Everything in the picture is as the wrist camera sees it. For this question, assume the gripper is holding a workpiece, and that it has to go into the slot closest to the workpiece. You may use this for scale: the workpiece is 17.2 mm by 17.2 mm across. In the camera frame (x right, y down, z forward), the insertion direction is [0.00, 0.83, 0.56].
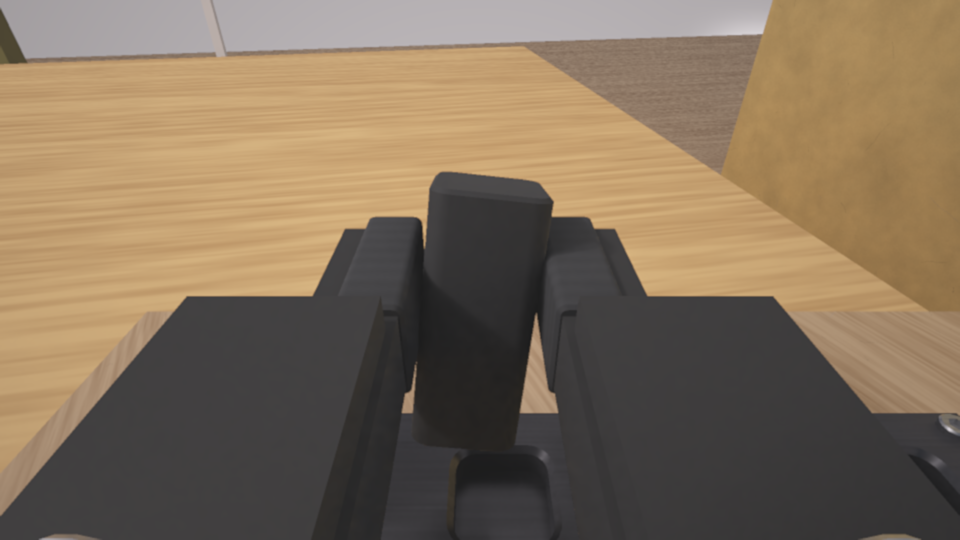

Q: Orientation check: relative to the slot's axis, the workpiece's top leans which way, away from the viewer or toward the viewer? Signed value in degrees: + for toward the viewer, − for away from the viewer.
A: -15
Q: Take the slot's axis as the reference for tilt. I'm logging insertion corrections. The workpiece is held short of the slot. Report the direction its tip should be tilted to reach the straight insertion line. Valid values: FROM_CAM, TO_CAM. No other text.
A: FROM_CAM
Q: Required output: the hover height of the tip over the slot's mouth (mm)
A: 23.6 mm
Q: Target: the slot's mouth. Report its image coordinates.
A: (503, 492)
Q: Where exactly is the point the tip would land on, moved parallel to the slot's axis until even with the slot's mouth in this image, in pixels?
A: (466, 494)
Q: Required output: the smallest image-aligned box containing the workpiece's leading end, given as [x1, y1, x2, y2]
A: [413, 388, 512, 452]
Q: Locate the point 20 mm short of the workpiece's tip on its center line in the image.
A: (475, 314)
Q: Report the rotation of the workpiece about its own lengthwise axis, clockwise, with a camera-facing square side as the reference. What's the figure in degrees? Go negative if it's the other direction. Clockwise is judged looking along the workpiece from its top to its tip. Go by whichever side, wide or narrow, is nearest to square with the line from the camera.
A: -3
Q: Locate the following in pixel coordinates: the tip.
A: (463, 417)
